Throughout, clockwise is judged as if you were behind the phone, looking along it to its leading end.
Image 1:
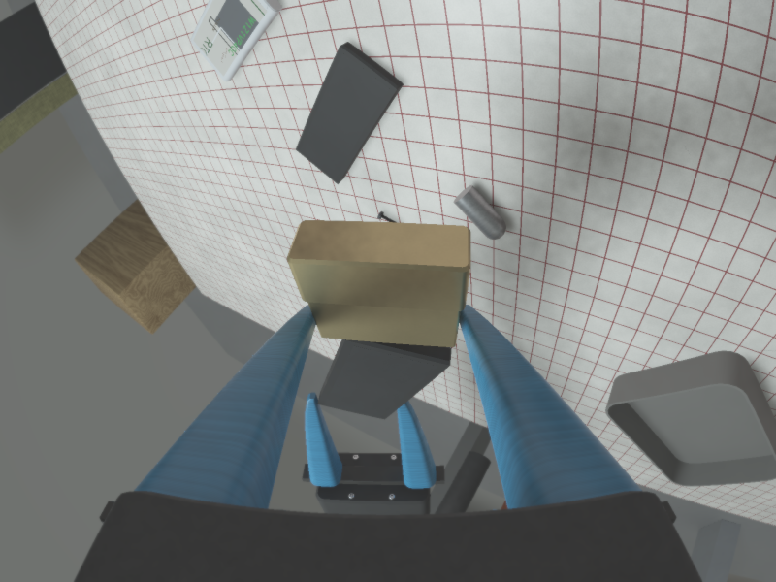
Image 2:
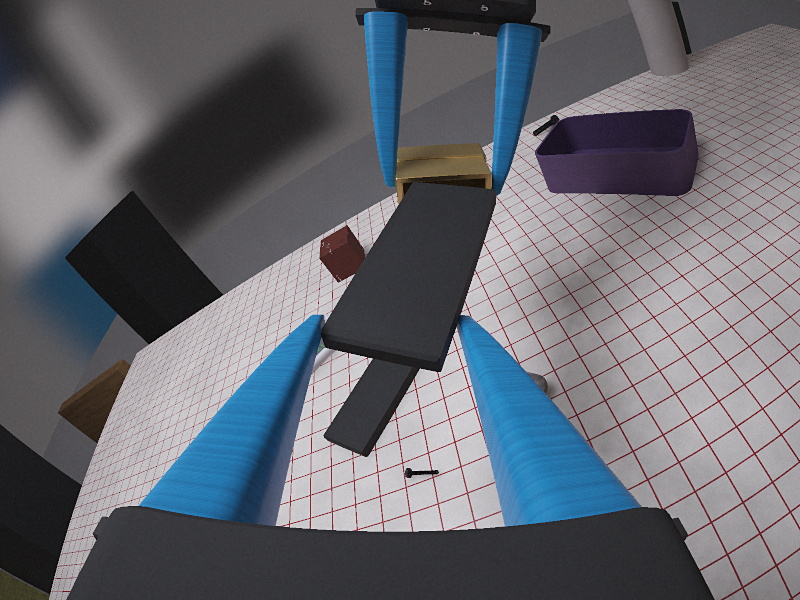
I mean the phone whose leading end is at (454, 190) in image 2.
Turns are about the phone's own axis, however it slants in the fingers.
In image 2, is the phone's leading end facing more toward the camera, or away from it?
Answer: Away
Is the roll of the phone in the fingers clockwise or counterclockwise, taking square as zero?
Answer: Counterclockwise
